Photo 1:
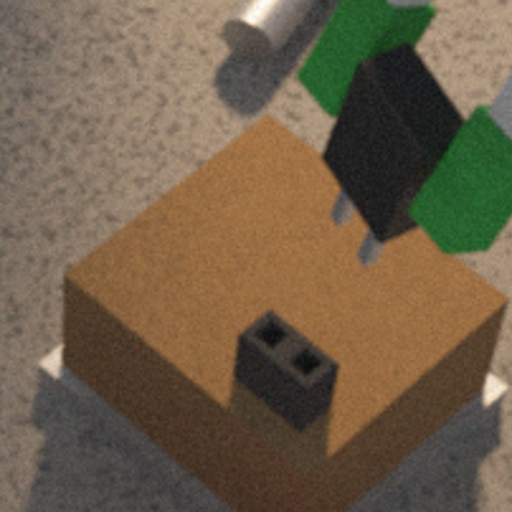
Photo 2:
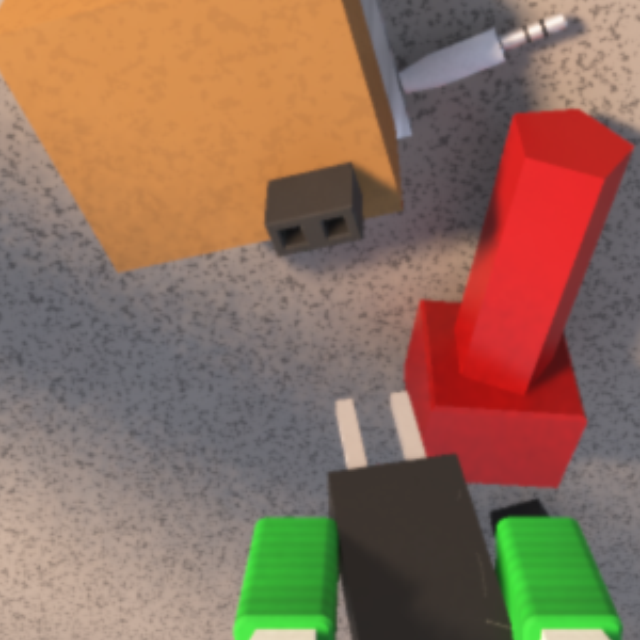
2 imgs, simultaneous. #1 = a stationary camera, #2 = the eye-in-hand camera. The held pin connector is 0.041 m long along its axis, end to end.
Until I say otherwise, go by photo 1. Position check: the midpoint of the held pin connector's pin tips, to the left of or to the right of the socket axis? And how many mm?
Right, 7.3 mm
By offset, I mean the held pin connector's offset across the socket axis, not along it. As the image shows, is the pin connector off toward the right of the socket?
Yes
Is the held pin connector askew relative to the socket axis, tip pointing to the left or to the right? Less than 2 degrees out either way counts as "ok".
Left
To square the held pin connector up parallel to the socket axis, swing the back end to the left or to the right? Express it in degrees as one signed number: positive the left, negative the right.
7
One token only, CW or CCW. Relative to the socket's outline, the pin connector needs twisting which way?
CCW
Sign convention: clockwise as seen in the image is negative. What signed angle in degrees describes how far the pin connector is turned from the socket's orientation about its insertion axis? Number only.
-15
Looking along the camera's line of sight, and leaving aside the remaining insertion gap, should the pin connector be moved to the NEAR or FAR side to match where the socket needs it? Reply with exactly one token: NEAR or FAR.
FAR
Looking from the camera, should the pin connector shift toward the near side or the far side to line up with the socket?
Far side
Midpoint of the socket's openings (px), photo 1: [288, 348]
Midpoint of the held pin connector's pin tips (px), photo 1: [353, 238]
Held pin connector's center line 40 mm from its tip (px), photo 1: [414, 99]
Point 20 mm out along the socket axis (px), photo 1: [299, 279]
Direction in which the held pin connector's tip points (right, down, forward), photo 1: [-0.12, 0.48, 0.87]
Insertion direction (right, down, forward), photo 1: [-0.02, 0.59, 0.81]
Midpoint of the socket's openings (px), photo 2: [314, 232]
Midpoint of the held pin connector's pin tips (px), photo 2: [371, 401]
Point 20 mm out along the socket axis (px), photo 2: [312, 312]
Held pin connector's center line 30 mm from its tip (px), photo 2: [417, 588]
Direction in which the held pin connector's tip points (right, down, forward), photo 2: [-0.18, -0.62, 0.76]
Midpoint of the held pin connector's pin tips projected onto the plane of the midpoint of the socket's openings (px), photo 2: [364, 223]
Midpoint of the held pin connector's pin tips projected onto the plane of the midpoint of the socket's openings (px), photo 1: [327, 381]
